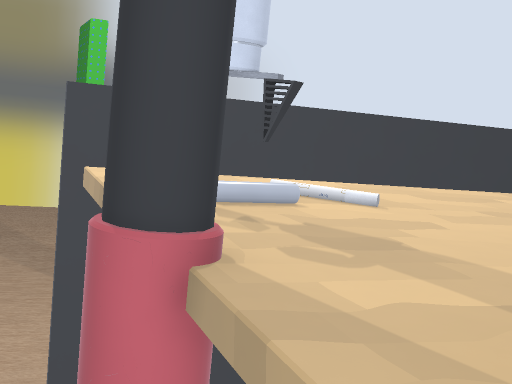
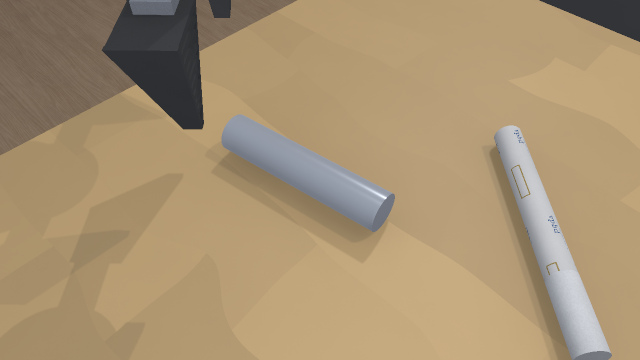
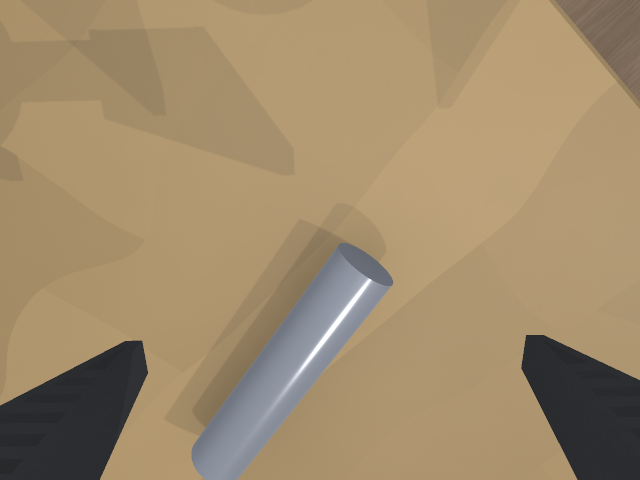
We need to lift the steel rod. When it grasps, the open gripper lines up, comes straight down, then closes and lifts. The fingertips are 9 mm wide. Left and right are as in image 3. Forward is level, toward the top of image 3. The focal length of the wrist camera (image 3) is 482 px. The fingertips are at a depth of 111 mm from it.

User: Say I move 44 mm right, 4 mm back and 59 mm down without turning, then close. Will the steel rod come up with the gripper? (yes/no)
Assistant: no

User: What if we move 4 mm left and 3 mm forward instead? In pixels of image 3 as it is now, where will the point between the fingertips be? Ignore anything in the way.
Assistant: (314, 343)

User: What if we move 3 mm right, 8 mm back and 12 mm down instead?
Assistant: (342, 354)

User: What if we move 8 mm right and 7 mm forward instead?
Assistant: (369, 326)
